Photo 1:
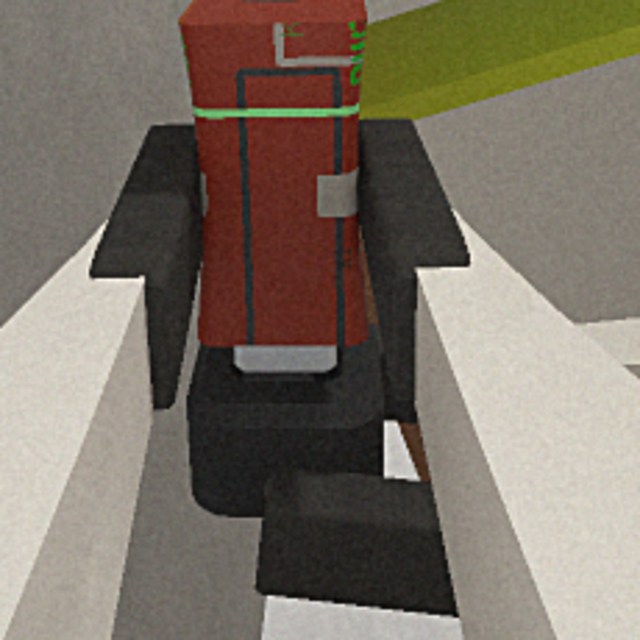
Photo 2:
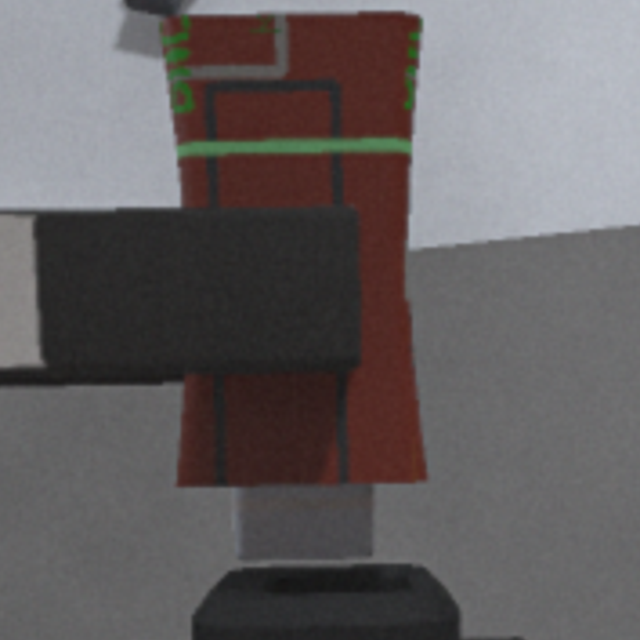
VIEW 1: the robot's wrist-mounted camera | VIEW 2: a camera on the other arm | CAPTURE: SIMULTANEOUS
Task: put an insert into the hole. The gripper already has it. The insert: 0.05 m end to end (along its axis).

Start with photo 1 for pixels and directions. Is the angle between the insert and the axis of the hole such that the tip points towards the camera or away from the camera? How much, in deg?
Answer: 0 deg
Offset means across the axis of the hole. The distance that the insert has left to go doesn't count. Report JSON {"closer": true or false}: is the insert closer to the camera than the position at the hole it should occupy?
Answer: {"closer": true}
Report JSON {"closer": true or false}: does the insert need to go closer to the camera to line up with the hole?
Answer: {"closer": false}
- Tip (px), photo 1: [287, 341]
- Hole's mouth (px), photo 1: [288, 345]
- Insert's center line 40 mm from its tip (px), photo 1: [279, 72]
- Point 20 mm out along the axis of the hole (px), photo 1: [285, 221]
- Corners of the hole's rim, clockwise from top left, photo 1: [244, 317], [337, 317], [338, 377], [234, 377]
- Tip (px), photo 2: [306, 551]
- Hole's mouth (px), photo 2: [341, 580]
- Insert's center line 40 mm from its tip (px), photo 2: [296, 153]
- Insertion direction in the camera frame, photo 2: [0.02, 0.99, 0.11]
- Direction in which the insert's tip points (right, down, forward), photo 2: [0.02, 0.99, 0.11]
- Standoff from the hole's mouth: 3 mm
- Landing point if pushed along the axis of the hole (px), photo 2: [307, 581]
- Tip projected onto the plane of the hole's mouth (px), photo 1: [288, 361]
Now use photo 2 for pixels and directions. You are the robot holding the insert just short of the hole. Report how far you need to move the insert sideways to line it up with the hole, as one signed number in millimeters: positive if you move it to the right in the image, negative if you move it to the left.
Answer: +4 mm
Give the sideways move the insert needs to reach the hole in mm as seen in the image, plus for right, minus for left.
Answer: +4 mm
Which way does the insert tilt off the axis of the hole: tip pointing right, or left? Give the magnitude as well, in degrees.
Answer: 0 deg
